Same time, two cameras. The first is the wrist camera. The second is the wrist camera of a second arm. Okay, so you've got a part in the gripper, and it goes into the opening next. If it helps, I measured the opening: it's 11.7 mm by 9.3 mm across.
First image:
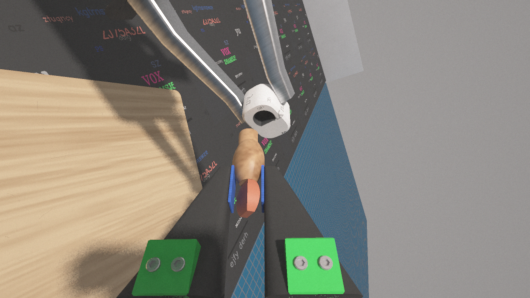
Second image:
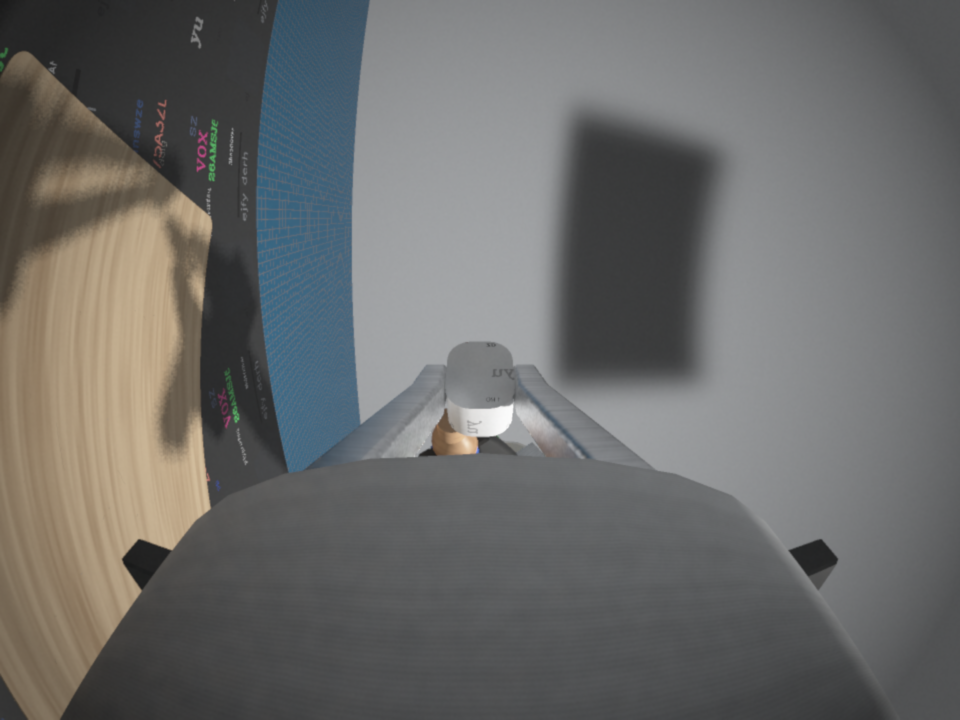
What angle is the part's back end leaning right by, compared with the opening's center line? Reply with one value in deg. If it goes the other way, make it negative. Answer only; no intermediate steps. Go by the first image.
3

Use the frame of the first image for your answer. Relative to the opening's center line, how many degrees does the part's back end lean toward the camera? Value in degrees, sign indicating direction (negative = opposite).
-4

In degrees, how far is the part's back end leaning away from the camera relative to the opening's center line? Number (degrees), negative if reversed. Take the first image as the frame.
4

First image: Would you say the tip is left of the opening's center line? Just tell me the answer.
Yes

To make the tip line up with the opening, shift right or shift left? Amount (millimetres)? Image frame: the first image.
Right, 8 mm

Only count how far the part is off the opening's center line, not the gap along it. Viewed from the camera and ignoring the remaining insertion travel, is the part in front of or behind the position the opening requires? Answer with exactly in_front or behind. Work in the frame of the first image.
behind

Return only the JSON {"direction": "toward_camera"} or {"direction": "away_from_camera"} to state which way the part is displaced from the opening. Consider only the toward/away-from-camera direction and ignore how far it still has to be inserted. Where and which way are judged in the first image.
{"direction": "away_from_camera"}

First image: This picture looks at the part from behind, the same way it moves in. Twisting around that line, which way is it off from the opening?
Counterclockwise.
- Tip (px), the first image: [249, 134]
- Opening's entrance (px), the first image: [264, 118]
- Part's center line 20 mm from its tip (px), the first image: [248, 165]
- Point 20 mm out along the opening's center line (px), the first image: [262, 146]
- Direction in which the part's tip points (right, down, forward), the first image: [-0.02, -0.82, 0.57]
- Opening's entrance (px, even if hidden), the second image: [482, 411]
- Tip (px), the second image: [451, 419]
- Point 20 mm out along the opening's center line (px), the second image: [481, 442]
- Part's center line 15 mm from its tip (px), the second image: [454, 439]
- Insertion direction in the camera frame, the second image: [0.00, -0.70, -0.72]
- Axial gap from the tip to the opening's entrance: 6 mm
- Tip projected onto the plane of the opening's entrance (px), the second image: [450, 409]
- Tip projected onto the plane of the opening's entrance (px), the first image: [249, 126]
